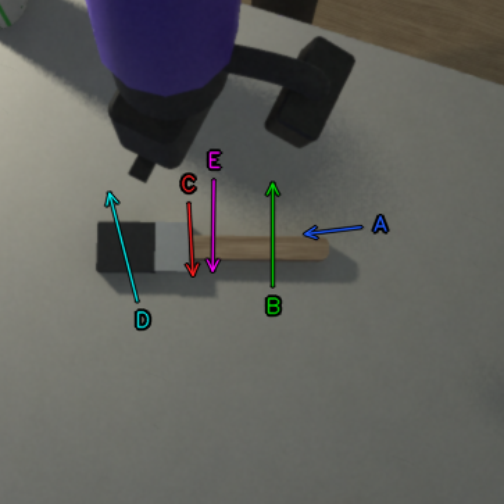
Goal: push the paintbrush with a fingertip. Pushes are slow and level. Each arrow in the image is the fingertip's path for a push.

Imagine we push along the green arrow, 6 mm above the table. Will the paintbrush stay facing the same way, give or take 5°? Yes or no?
No
